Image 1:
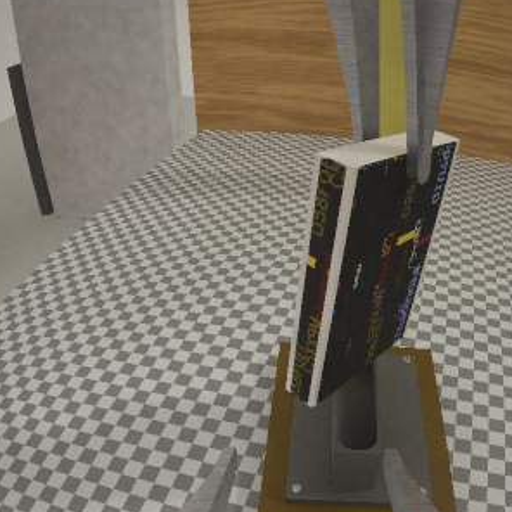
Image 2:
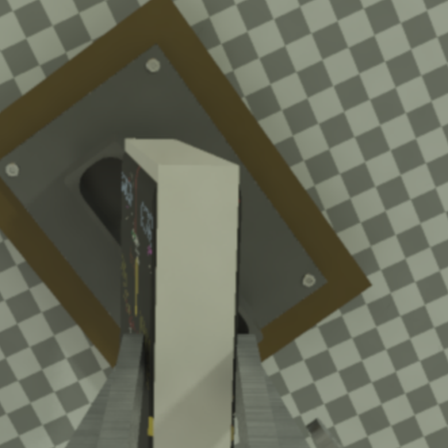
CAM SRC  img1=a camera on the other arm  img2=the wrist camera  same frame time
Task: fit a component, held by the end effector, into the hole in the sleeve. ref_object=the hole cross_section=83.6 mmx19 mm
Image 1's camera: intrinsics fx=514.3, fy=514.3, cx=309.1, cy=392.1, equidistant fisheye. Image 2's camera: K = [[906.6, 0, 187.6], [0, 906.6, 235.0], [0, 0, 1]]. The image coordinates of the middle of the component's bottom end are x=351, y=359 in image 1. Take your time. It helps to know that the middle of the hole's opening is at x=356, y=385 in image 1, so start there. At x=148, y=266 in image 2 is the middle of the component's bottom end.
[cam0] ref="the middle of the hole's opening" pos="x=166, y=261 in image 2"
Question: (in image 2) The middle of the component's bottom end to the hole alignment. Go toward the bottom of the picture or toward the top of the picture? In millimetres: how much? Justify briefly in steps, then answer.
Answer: Leading end at x=148, y=266, hole at x=166, y=261
Gap along the axis ≈ 13.7 mm
Pushed straight in, it lands at x=147, y=255
Its miss has a component of 6.0 px toward the top of the picture
Scale that way ≈ 2.81 px/mm
Offset = 6.0 / 2.81 = 2.1 mm
So: 2.1 mm down
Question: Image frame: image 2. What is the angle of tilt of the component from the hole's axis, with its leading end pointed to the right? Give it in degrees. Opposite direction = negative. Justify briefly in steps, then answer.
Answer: Leading end at x=148, y=266
50 mm back along its center line: x=163, y=299
If it were straight, that would be at x=151, y=313
The difference has a component of 12.5 px to the right
At about 3.64 px/mm, that's 12.5 / 3.64 = 3.4 mm
Its tail end leans asin(3.4 / 50) = 4° that way, so its leading end points to the left
So: -4
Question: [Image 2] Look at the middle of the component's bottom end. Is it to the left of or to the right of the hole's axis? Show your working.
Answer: Leading end at x=148, y=266, hole at x=166, y=261
Gap along the axis ≈ 13.7 mm
Pushed straight in, it lands at x=147, y=255
Its miss has a component of 18.3 px to the left
Scale that way ≈ 2.91 px/mm
Offset = 18.3 / 2.91 = 6.3 mm
So: Left
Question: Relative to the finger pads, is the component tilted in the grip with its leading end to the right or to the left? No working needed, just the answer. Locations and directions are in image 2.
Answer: Left
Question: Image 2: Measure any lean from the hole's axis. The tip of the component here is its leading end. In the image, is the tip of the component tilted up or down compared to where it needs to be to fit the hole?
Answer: down
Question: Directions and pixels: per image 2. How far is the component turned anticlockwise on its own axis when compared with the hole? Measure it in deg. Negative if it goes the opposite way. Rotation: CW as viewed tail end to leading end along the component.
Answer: -38
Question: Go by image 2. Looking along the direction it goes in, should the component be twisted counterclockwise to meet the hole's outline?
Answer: Yes.
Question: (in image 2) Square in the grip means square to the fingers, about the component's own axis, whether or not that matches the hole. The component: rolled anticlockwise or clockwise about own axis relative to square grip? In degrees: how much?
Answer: 1 degree clockwise
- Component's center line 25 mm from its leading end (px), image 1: x=359, y=320
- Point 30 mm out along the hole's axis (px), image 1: x=361, y=342
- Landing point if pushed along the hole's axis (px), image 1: x=349, y=378
